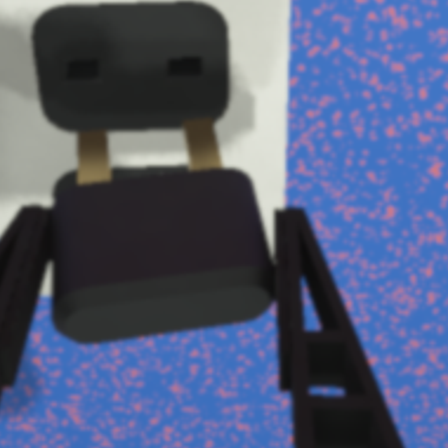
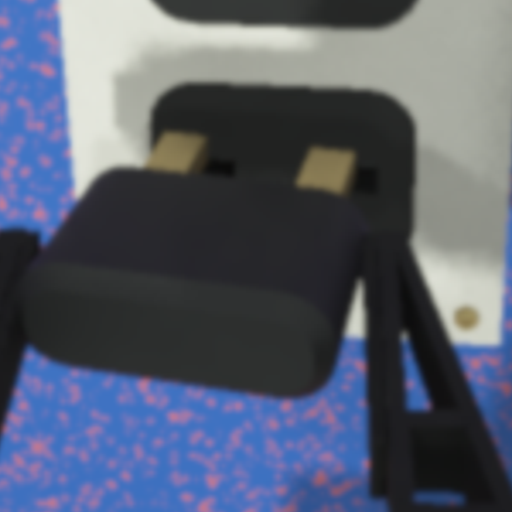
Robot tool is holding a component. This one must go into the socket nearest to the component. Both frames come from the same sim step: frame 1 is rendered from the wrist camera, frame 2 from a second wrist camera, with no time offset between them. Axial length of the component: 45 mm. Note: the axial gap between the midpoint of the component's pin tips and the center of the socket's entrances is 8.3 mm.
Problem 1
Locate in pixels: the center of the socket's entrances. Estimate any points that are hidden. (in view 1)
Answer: (132, 69)
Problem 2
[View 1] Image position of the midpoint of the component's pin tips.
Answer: (145, 130)
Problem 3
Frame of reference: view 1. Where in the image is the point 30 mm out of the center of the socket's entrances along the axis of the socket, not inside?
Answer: (124, 161)
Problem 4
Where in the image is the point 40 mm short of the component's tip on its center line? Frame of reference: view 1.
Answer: (165, 289)
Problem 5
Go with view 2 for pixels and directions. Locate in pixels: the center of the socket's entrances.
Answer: (282, 177)
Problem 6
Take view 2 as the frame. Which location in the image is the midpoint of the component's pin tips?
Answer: (259, 153)
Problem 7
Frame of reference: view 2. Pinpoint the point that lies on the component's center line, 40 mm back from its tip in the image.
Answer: (179, 315)
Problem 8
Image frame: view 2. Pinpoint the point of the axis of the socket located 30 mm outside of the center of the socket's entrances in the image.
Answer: (259, 307)
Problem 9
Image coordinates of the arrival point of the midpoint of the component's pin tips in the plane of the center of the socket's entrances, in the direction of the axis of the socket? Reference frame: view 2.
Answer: (265, 122)
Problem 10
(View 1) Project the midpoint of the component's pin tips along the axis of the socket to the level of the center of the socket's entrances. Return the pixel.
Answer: (146, 106)
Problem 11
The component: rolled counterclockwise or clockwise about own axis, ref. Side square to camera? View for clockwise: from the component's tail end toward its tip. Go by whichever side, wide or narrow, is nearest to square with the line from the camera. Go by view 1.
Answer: clockwise
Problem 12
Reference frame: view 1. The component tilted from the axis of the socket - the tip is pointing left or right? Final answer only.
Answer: left
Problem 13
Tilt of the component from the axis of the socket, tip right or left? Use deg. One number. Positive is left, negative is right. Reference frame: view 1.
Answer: 7
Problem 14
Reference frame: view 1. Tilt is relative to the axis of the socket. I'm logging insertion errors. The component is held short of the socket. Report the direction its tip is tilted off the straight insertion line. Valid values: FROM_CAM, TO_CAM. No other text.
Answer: TO_CAM
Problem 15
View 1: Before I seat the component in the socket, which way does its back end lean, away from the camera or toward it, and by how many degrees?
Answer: Away from the camera, by 4 degrees.
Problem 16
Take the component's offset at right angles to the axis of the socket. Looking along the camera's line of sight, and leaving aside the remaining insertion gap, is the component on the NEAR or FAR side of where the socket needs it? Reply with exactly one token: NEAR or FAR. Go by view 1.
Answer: FAR
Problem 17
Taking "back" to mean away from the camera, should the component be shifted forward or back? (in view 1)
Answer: forward
